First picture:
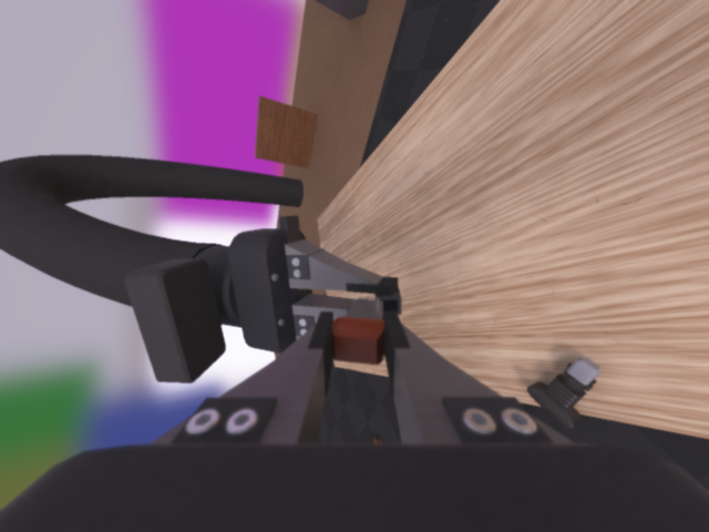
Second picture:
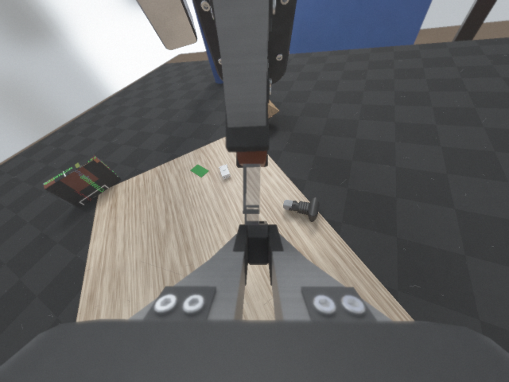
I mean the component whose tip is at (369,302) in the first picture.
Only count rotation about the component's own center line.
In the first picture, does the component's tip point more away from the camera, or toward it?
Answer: Away
